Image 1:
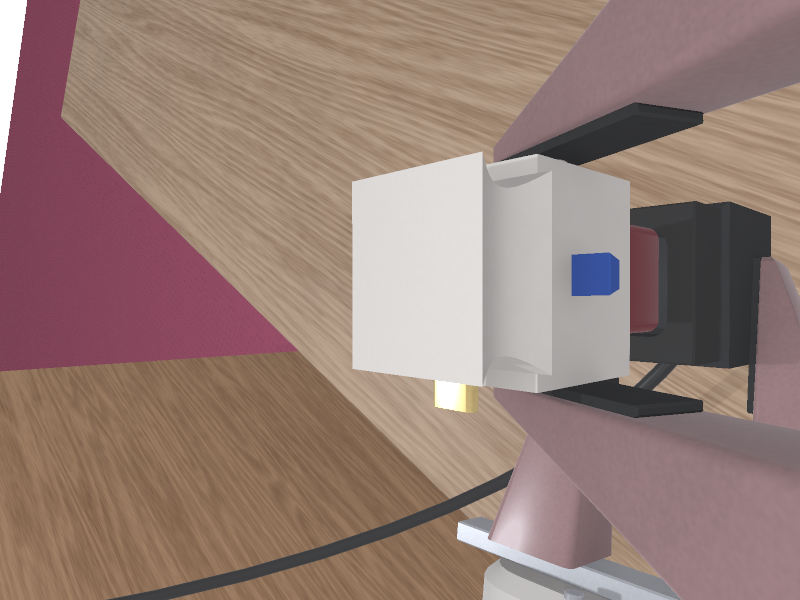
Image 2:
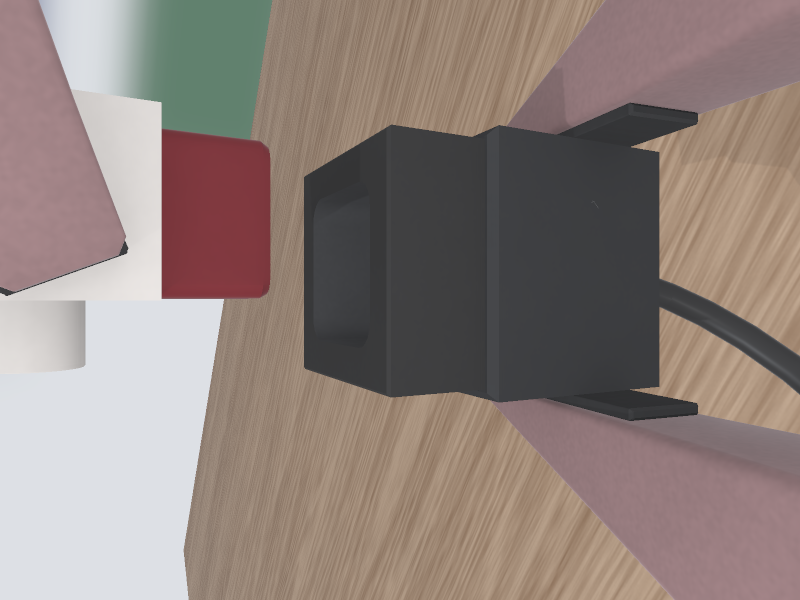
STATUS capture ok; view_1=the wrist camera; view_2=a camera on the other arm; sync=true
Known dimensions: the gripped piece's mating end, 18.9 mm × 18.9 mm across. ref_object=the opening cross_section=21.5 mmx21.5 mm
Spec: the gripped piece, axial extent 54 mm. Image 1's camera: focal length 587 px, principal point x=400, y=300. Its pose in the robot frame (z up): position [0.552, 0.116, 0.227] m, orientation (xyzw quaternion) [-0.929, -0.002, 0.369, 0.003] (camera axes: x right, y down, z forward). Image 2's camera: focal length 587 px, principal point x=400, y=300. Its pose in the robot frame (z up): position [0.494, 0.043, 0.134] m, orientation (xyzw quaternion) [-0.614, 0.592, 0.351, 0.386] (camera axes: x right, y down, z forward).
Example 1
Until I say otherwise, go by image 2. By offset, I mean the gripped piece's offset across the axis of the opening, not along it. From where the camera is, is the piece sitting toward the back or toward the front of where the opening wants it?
back
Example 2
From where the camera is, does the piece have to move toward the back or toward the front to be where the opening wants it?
front
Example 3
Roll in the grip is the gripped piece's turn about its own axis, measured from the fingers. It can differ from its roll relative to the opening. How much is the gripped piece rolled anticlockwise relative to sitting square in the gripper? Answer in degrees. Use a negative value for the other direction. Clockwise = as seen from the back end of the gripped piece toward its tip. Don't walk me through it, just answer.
0
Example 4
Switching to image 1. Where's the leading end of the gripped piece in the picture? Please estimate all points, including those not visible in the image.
x=611, y=281
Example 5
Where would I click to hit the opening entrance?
x=615, y=284
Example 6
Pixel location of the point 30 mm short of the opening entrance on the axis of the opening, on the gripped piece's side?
x=535, y=280
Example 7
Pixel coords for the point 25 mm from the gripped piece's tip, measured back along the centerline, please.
x=537, y=277
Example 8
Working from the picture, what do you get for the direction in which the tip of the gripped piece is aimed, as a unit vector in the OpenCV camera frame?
[0.73, 0.00, 0.69]
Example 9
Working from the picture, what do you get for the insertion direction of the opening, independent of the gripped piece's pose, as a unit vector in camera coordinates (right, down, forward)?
[0.73, 0.01, 0.69]
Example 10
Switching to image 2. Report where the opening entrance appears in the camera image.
x=338, y=267
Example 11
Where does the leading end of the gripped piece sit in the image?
x=251, y=227
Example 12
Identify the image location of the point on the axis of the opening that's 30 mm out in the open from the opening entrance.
x=98, y=261
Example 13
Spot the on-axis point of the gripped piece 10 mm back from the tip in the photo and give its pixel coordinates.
x=170, y=222
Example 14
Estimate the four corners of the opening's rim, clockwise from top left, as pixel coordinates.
x=313, y=202, x=369, y=176, x=369, y=349, x=313, y=339
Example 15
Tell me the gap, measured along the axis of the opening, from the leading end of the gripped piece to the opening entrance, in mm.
12 mm
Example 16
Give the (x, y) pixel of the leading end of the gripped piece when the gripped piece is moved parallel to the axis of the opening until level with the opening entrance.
x=337, y=231
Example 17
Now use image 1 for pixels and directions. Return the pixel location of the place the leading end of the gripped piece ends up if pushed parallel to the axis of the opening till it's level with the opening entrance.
x=639, y=282
